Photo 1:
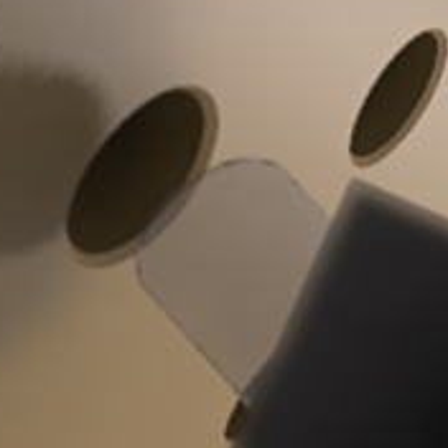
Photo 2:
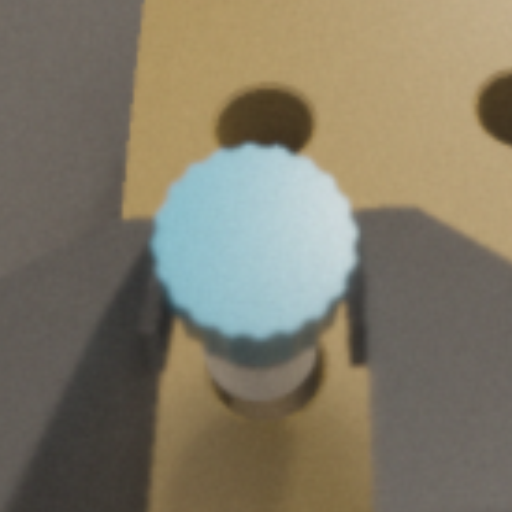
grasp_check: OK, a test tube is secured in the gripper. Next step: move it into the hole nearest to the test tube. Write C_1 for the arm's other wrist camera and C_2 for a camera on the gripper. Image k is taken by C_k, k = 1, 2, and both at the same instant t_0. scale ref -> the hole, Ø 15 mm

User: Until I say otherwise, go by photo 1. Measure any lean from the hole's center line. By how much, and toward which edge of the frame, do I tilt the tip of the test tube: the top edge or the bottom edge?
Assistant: 11° toward the bottom edge

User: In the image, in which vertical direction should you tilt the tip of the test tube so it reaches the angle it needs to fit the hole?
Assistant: Down

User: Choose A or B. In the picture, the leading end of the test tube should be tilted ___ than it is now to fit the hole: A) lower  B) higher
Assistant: A

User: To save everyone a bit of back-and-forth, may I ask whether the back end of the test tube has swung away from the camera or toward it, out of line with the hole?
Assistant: Toward

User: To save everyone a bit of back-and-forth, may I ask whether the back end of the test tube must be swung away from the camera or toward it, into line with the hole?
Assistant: Away
